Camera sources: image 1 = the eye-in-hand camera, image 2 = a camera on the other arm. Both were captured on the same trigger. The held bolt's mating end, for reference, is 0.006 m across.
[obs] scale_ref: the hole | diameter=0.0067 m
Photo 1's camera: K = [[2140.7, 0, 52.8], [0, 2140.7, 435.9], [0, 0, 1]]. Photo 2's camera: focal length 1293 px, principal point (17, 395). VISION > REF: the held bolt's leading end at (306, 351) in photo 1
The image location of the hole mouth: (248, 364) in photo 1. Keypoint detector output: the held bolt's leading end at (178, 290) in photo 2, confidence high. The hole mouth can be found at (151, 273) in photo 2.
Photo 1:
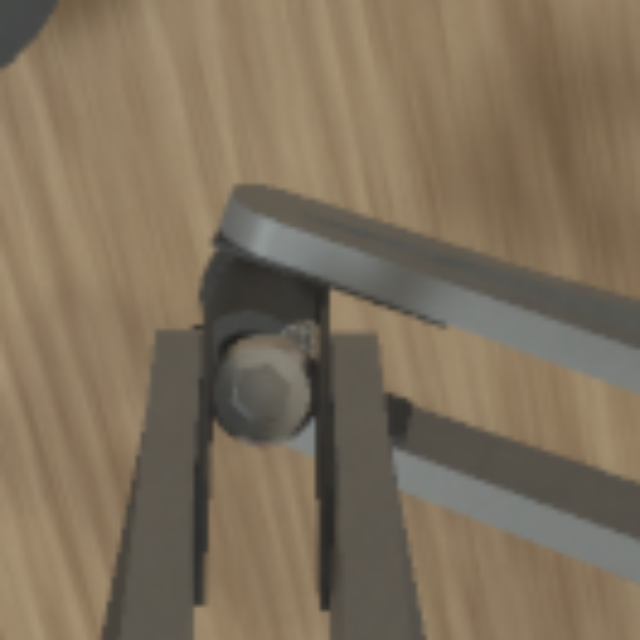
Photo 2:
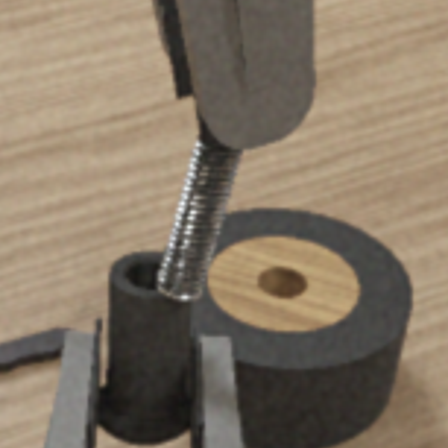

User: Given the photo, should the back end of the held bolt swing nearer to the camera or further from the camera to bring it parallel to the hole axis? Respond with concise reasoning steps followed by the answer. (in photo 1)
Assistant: If it were straight, the held bolt would be seen about 20° from end-on
It's seen about 9° from end-on
Its back end leans 20 - 9 = 11° nearer to the camera, so its tip points further from the camera
Final answer: Further
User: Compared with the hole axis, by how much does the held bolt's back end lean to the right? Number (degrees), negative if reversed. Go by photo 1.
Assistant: -6
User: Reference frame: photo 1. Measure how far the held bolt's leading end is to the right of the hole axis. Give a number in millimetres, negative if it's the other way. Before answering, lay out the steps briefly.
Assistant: Tip at (306, 351), hole at (248, 364)
Gap along the axis ≈ 0.8 mm
Pushed straight in, it lands at (306, 348)
Its miss has a component of 53.6 px to the right
Scale that way ≈ 10.19 px/mm
Offset = 53.6 / 10.19 = 5.3 mm
Final answer: 5.3
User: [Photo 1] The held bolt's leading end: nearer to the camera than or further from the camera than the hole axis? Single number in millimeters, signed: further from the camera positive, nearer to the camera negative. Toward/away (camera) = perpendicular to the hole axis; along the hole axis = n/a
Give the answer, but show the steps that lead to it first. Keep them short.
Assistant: Photo 1: tip at (306, 351), hole at (248, 364)
Photo 2: tip at (178, 290), hole at (151, 273)
Let g be the gap along the axis, d the offset away from photo 1's camera, and s the offset to the right in photo 1
s ≈ 5.3 mm
In photo 1 it looks -2.5 mm out along the axis: 0.35 g + 0.94 d - 0.03 s = -2.5
In photo 2 it looks -2.0 mm out along the axis: 0.84 g - 0.08 d - 0.54 s = -2.0
Solving: g = 0.8 mm, d = -2.8 mm
Final answer: -2.8
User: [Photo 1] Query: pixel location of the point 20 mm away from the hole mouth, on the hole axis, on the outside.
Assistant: (231, 439)
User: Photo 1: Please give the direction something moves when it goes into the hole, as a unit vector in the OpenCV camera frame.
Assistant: [0.16, -0.37, 0.92]
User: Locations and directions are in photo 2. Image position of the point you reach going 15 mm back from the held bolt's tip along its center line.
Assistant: (209, 181)
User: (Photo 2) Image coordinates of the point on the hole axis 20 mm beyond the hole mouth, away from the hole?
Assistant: (158, 134)
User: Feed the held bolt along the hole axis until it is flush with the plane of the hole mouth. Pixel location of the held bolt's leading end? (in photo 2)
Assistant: (178, 295)
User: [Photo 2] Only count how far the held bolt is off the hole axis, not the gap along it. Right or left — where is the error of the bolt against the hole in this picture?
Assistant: Right
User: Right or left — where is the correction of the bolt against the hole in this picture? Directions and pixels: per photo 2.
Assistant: Left
